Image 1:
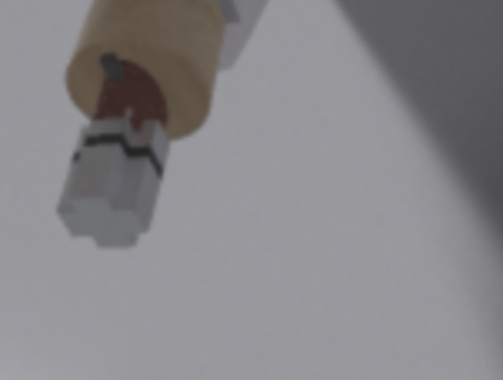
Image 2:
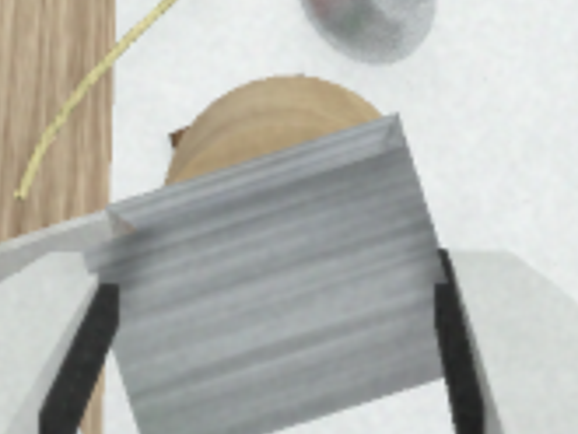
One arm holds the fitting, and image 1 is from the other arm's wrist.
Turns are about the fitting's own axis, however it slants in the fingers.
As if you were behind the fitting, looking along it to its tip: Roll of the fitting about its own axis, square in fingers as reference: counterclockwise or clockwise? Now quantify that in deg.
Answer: 17.6 degrees counterclockwise
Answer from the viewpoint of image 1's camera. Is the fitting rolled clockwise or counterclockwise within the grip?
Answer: clockwise
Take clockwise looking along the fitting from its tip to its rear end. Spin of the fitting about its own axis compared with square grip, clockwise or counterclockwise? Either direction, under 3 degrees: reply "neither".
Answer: clockwise
